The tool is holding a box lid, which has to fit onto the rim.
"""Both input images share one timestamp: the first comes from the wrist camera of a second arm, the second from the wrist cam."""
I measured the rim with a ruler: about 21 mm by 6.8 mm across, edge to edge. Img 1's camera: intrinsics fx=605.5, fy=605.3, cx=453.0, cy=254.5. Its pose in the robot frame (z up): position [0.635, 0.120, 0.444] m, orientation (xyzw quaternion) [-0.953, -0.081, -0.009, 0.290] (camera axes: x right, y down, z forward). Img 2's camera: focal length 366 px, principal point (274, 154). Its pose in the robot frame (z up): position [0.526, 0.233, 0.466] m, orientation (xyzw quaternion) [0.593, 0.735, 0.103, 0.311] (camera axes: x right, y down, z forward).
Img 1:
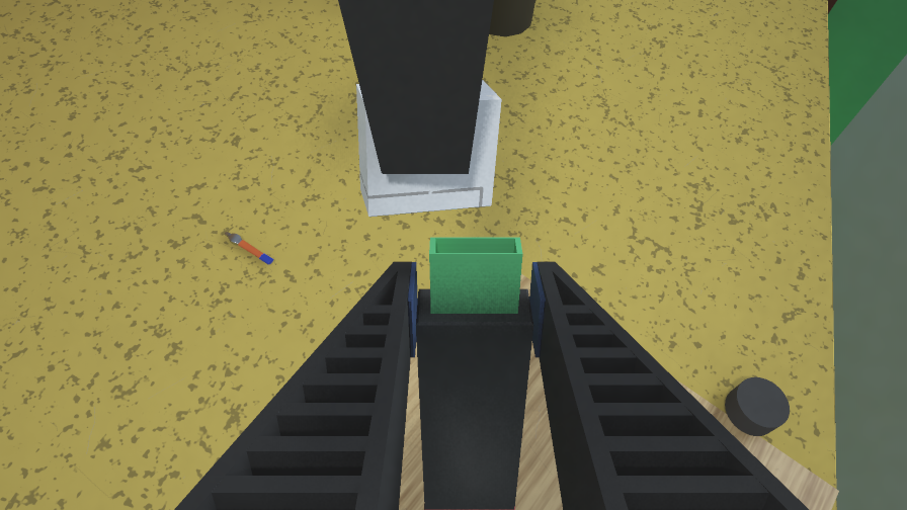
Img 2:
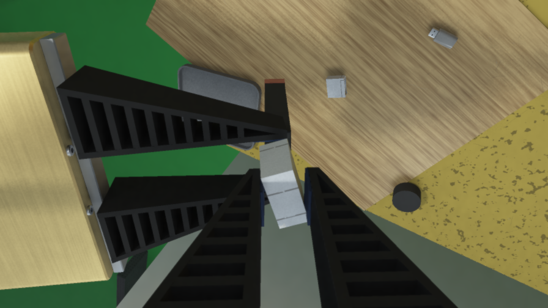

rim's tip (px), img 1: (475, 245)
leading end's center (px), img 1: (425, 198)
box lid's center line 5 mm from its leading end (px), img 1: (425, 177)
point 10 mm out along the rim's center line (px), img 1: (476, 207)
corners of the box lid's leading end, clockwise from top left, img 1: (360, 190), (474, 181), (491, 206), (368, 217)
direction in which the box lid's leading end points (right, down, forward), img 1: [-0.05, 0.83, 0.55]
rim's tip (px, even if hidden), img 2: (278, 173)
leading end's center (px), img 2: (281, 166)
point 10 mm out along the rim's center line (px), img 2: (279, 185)
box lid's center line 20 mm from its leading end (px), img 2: (285, 194)
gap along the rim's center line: 12 mm
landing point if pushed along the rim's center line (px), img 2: (280, 153)
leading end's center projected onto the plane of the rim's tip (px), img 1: (426, 243)
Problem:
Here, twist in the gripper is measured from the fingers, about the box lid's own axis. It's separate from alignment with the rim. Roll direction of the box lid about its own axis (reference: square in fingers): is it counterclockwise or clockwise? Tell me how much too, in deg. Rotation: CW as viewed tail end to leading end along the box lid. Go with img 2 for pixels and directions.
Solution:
counterclockwise, 15°
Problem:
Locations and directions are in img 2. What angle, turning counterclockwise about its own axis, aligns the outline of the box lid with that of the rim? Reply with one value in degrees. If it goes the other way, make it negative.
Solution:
-15
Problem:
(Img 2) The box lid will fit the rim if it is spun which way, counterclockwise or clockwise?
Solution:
clockwise
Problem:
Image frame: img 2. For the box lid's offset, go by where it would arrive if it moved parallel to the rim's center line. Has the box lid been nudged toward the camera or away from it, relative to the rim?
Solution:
Toward it
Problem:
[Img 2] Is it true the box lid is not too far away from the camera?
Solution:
Yes
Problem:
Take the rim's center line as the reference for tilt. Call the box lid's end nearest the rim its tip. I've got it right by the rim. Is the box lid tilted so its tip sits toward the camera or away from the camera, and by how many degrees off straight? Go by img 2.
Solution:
Tip toward the camera, 3°
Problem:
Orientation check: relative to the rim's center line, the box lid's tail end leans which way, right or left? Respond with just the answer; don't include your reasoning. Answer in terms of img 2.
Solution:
right
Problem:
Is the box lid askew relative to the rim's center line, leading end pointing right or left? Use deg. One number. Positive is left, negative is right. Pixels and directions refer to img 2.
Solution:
2
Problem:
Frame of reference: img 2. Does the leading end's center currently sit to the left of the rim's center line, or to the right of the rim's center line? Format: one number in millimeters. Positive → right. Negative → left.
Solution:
1
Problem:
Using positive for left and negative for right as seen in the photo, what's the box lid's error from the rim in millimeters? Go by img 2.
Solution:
-1 mm
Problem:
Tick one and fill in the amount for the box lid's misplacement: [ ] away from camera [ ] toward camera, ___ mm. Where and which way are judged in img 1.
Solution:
Away from camera, 1 mm
